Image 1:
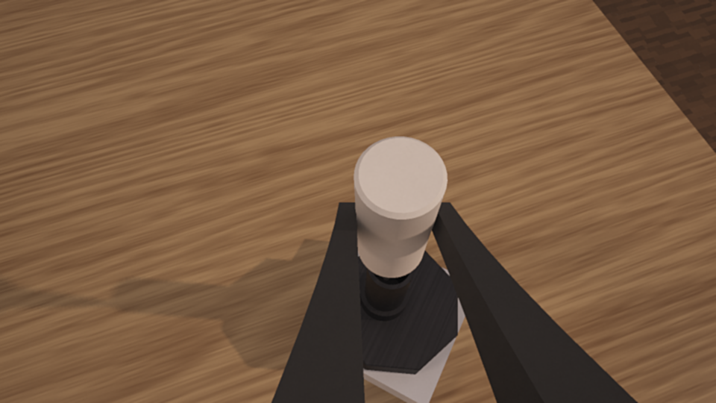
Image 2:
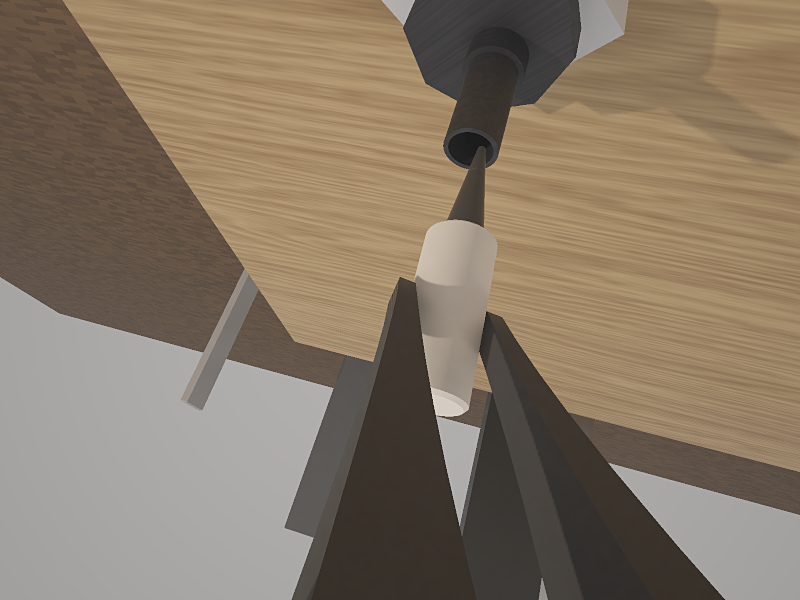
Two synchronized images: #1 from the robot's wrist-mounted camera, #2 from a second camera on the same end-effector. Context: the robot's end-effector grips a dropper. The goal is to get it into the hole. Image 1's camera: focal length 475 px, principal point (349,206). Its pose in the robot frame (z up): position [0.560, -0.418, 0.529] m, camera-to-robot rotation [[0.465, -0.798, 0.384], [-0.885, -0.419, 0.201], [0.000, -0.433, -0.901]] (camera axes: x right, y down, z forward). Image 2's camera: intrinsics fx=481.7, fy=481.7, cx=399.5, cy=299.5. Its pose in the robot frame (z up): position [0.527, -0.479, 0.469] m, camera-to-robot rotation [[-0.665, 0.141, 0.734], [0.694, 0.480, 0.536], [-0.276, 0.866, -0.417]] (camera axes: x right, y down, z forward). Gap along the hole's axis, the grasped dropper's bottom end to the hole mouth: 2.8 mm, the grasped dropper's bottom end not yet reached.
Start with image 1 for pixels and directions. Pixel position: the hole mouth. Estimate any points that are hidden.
(391,266)
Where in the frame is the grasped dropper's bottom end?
(386,277)
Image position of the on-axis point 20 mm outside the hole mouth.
(396,246)
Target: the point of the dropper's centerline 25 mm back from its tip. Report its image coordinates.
(389,255)
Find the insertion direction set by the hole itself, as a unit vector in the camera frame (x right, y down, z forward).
[0.00, 0.43, 0.90]
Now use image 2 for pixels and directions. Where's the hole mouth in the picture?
(470,149)
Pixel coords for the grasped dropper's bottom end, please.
(481,149)
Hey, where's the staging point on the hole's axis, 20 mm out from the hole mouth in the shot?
(456,199)
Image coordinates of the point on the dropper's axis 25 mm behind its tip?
(467,213)
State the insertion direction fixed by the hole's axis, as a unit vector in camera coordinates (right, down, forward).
[0.28, -0.87, 0.42]
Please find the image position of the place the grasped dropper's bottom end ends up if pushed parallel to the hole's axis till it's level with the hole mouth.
(483,142)
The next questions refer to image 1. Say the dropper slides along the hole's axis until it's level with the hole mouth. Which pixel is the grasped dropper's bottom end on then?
(385,279)
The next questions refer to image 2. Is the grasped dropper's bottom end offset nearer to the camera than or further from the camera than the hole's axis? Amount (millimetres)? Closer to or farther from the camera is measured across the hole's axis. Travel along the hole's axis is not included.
4.5 mm nearer
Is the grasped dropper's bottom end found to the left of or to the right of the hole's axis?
right
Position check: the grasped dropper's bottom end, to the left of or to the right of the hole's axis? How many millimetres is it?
3.3 mm right
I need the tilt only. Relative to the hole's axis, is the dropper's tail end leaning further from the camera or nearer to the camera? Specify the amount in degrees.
1° nearer
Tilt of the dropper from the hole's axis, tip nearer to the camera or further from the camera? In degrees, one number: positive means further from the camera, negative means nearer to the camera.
1
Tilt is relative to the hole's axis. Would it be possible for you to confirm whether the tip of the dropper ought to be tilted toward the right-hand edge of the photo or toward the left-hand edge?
It ought to be tilted toward the right-hand edge.
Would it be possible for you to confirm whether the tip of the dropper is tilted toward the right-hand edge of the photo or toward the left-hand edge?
It is tilted toward the left-hand edge.
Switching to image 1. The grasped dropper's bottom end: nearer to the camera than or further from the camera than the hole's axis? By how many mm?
5.5 mm nearer
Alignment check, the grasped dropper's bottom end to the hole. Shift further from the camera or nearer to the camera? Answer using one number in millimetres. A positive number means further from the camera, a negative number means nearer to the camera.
5.5
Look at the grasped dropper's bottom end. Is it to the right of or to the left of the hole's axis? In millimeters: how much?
0.8 mm left
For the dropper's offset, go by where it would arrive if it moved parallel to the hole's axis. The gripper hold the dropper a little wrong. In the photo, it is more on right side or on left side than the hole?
Left side
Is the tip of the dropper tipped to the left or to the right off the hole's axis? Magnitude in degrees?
1° right
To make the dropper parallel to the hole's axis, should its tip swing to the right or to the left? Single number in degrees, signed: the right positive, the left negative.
-1
